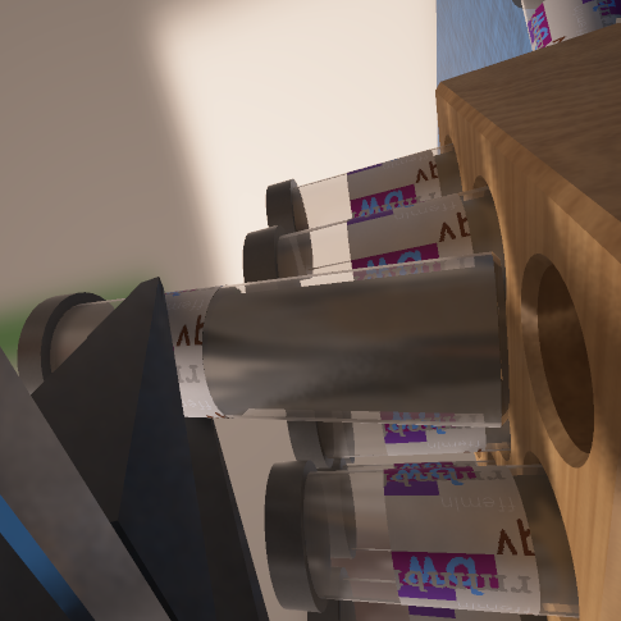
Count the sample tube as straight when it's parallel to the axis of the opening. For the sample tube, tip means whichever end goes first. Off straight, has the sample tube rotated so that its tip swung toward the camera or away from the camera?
Toward the camera
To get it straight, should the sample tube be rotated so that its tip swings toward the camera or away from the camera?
Away from the camera
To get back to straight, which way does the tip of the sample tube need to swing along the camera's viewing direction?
Away from the camera
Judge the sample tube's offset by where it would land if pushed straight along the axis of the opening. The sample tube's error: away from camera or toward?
Toward the camera.
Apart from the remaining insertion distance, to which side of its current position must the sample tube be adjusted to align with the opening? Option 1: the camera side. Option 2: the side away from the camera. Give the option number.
2
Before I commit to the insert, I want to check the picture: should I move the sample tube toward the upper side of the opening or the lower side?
Move it toward the lower side in the picture.
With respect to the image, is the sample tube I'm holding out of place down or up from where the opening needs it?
up
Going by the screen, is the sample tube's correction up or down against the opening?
The correction is down on the screen.
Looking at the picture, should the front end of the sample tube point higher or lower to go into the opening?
higher
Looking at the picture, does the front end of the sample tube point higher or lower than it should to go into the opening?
lower
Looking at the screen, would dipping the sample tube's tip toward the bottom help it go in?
No
